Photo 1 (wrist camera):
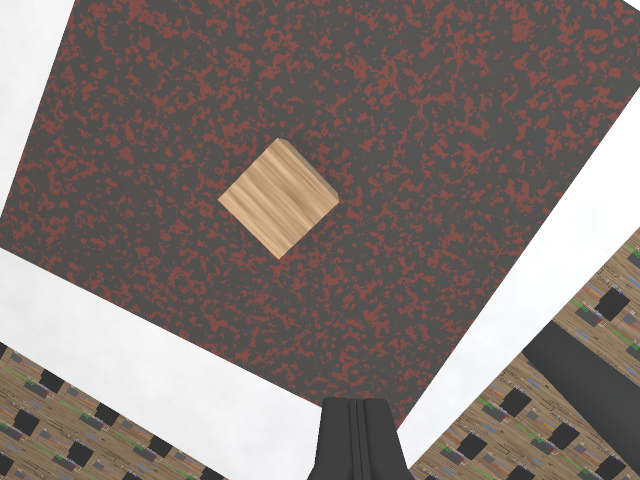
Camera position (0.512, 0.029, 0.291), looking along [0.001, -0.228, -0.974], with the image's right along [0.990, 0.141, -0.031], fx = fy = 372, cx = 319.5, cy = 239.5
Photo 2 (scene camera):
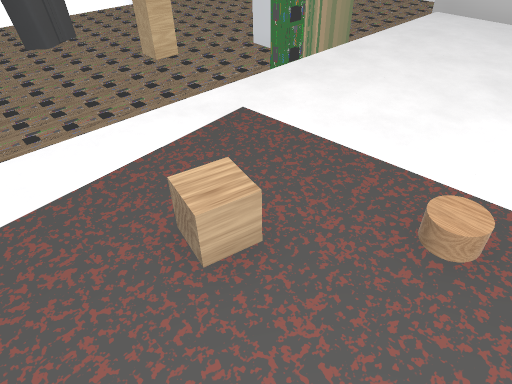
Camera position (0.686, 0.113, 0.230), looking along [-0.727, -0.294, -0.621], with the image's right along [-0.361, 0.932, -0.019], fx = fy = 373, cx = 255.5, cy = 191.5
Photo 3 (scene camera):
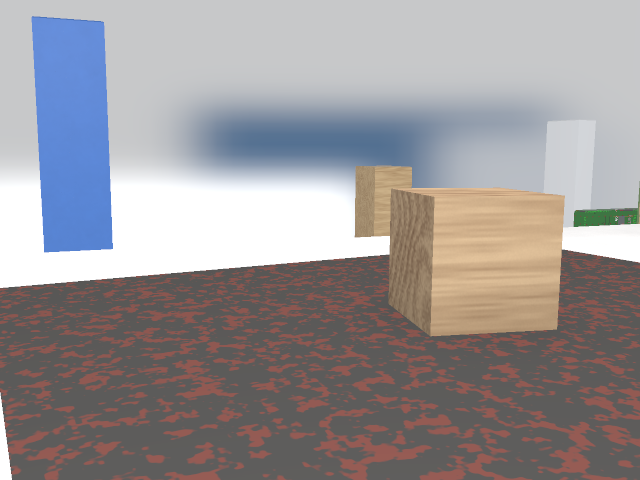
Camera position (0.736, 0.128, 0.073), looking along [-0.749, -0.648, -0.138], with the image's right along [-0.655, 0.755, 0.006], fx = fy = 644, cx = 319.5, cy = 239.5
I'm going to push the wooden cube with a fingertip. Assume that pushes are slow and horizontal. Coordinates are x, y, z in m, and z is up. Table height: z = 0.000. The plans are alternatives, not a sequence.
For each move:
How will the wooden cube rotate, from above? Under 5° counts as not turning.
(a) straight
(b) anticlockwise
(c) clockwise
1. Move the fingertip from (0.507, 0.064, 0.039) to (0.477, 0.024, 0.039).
b
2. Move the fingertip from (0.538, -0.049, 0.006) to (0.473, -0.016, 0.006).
c
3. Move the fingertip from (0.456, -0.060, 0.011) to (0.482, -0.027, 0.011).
b
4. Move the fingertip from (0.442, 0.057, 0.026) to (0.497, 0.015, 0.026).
c
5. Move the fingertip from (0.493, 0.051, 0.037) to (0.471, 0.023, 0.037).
b
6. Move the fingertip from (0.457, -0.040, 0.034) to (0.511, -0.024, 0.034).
b
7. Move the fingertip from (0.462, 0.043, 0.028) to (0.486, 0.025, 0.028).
c
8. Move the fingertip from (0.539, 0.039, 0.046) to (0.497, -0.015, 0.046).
c
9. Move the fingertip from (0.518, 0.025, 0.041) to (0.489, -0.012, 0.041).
c
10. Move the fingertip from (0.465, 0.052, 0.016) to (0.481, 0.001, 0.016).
c
